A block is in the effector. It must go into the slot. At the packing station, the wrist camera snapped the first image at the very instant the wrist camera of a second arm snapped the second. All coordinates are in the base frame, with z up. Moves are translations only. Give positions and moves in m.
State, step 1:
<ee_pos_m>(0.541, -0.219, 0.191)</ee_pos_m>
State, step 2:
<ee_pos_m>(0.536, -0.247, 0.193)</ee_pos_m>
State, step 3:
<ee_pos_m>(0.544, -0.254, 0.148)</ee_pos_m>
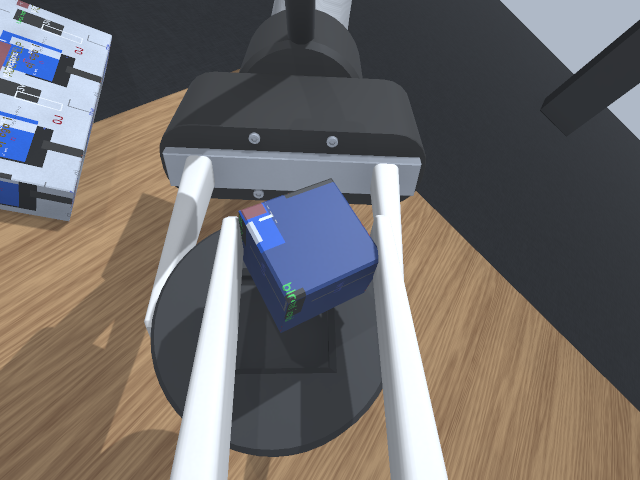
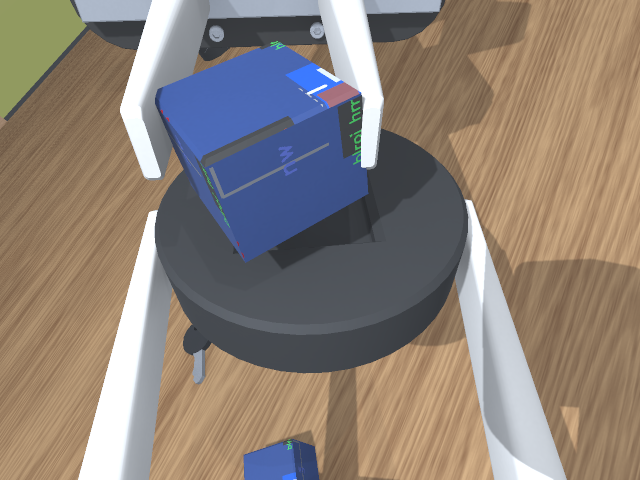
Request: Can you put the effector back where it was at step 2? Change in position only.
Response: (-0.008, 0.007, 0.045)
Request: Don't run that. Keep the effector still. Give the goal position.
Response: (0.544, -0.254, 0.148)
